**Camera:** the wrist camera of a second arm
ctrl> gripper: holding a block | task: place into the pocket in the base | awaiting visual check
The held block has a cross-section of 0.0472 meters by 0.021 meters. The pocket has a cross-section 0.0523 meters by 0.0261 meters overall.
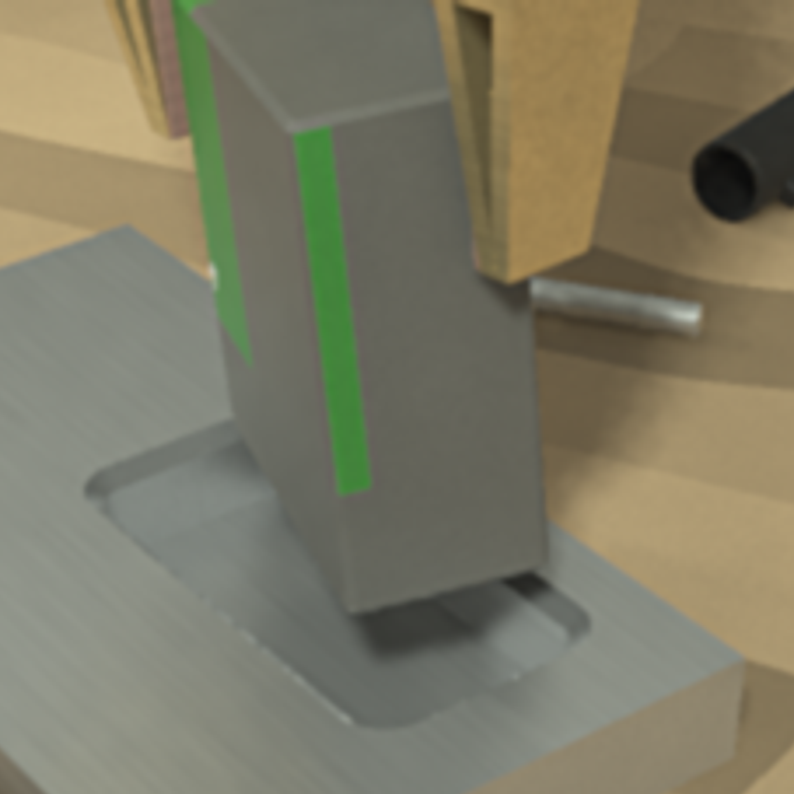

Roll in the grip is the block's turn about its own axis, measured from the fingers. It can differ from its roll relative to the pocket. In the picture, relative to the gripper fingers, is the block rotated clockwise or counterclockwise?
It's rotated clockwise.
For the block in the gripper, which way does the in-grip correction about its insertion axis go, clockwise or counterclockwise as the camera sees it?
counterclockwise
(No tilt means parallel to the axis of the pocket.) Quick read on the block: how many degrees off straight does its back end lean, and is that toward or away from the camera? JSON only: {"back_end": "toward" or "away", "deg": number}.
{"back_end": "away", "deg": 5}
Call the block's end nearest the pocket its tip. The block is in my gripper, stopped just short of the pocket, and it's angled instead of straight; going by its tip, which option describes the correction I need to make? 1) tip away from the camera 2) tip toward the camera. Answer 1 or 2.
1
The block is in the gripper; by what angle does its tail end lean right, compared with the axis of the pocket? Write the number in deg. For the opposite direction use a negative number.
-6
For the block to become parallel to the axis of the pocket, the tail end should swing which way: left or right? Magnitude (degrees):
6° right
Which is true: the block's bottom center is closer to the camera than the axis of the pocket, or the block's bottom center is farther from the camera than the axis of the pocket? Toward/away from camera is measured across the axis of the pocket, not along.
farther
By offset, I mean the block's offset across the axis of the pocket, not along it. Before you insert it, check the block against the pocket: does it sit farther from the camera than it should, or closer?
Farther
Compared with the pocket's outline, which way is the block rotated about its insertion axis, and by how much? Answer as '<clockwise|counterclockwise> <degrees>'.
clockwise 19
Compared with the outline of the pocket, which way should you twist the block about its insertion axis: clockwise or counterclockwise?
Twist it counterclockwise.
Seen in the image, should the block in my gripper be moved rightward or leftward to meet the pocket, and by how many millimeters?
Leftward, 5.7 mm
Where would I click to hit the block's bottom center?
[381, 491]
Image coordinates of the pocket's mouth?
[327, 553]
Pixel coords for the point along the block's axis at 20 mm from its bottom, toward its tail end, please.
[362, 315]
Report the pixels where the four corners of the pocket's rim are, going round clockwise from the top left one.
[89, 484], [286, 407], [587, 628], [376, 726]
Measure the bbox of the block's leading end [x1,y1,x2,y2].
[239, 385, 543, 615]
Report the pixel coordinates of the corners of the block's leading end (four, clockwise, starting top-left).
[239, 424], [404, 385], [543, 568], [355, 615]
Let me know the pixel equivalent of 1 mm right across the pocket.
9.6
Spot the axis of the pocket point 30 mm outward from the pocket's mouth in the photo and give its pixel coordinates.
[324, 294]
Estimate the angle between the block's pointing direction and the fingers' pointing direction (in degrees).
0
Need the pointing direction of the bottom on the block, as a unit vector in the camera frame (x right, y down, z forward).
[0.13, 0.80, 0.59]
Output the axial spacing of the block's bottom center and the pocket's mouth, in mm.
3.4
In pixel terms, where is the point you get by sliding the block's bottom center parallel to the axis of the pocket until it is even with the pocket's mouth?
[381, 519]
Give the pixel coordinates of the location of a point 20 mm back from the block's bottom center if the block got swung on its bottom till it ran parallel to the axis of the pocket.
[382, 322]
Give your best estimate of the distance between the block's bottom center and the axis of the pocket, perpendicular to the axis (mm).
8.5
